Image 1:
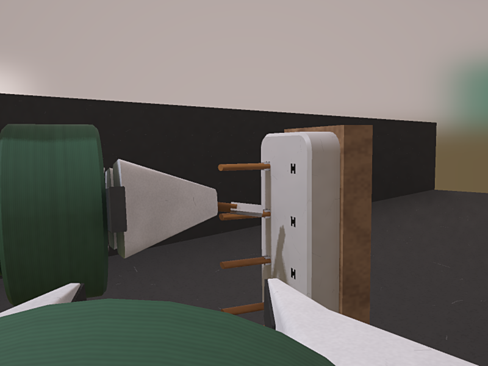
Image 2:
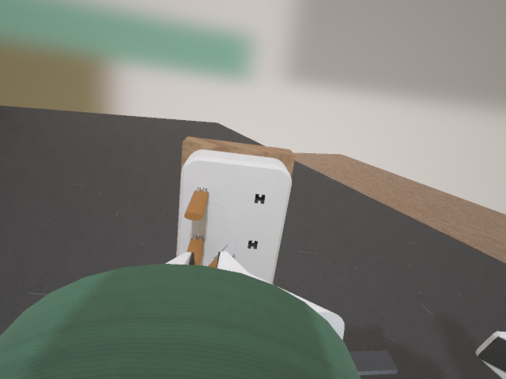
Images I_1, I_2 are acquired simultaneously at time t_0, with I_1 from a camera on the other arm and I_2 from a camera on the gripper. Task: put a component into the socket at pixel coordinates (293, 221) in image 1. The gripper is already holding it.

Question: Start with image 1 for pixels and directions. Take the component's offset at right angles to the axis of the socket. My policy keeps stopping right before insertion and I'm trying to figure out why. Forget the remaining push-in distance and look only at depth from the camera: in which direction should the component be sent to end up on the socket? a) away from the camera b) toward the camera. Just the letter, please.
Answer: b
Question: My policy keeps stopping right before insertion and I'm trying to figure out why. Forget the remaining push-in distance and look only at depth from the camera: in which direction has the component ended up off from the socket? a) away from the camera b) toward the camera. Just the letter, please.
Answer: a
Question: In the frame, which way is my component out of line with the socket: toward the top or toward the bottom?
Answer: top
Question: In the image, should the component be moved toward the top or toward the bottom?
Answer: Bottom
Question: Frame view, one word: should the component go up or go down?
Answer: down
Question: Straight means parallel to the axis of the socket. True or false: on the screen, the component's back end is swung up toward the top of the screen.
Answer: True
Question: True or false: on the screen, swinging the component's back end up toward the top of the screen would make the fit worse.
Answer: True
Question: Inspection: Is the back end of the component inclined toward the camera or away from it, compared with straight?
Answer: The back end is inclined 17° away from the camera.
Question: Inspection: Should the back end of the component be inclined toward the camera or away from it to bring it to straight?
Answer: The back end should be inclined 17° toward the camera.
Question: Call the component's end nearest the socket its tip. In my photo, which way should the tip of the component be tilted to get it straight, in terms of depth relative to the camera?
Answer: Away from the camera
